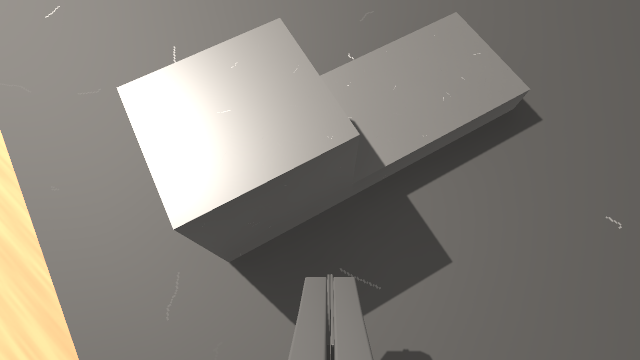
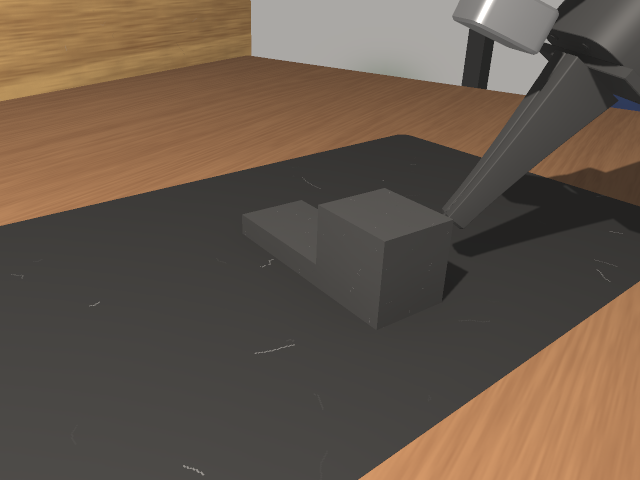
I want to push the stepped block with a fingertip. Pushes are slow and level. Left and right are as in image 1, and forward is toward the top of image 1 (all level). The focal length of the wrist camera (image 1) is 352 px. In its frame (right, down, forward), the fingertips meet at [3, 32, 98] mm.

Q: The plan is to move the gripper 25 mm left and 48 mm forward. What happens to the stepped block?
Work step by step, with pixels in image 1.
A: The push goes from [330, 295] to [253, 143].
In image 1, it goes mostly up.
The center of mass is at [305, 133]. Projected to the push's height, it's at [303, 114].
The push's line passes left of the center of mass.
Pushing up, left of the center of mass, turns it clockwise.
Answer: It slides, and turns clockwise by about 20° (seen from above).

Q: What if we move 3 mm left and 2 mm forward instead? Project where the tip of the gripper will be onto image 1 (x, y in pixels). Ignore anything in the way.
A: [318, 286]

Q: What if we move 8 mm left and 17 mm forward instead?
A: [303, 235]
